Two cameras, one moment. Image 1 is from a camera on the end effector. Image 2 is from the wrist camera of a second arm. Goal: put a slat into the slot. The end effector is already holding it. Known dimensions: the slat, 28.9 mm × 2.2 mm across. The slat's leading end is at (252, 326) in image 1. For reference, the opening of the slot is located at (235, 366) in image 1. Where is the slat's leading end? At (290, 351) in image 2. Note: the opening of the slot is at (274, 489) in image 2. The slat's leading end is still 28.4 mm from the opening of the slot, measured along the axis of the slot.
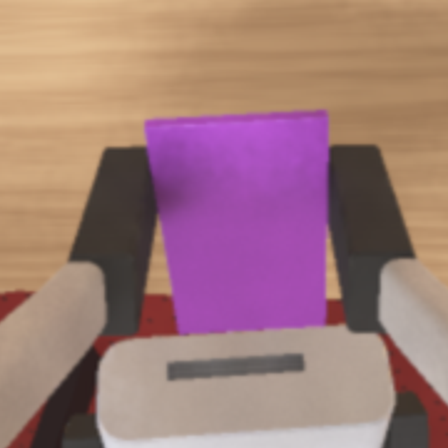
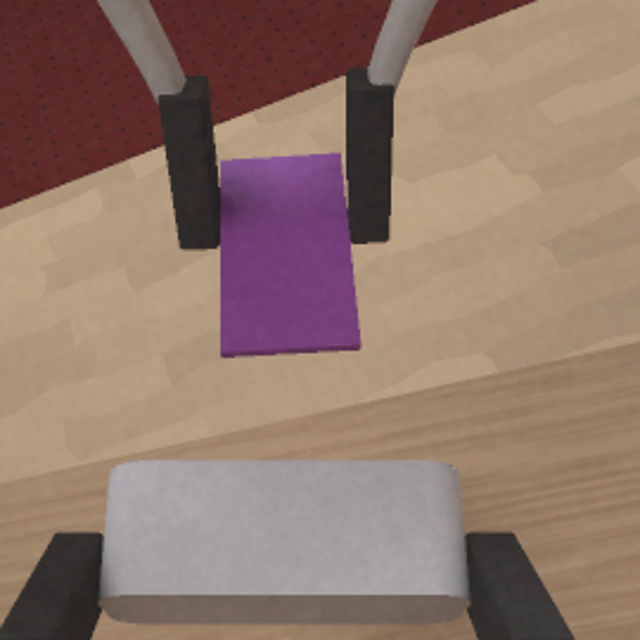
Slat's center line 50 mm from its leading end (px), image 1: (238, 150)
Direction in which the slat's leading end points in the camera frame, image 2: [0.04, 0.86, -0.50]
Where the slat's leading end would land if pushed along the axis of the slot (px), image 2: (291, 479)
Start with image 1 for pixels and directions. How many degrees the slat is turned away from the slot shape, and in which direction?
2.3° clockwise
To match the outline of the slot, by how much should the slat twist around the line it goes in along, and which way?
Anticlockwise, 2.3°.
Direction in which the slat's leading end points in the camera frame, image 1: [0.05, 0.77, 0.64]
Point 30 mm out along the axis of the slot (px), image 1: (234, 301)
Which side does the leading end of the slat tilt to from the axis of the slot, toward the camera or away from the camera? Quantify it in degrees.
Toward, 6.4 degrees
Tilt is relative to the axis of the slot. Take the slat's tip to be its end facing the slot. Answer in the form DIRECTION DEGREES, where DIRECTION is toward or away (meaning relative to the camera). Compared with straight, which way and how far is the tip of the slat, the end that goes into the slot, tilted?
toward 6.4
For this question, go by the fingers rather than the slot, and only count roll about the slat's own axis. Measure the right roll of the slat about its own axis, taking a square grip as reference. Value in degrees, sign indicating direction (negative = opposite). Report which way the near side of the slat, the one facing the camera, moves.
1.0
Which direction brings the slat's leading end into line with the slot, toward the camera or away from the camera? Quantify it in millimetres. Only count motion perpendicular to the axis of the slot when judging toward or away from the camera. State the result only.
Away, 5 mm
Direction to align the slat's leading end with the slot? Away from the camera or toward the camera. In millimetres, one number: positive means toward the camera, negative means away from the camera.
-5
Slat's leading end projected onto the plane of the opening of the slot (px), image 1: (251, 386)
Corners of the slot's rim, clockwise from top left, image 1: (166, 362), (303, 352), (305, 371), (166, 380)
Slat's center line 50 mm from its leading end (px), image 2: (281, 180)
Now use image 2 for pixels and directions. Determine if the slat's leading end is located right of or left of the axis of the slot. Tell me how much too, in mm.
Right, 3 mm
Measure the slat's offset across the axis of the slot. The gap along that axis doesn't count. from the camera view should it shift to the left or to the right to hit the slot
to the left
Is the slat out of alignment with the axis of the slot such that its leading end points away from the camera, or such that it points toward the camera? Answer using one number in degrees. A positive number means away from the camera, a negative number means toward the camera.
-6.5
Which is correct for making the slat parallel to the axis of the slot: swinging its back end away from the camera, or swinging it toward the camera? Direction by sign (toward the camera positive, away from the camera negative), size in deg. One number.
6.5
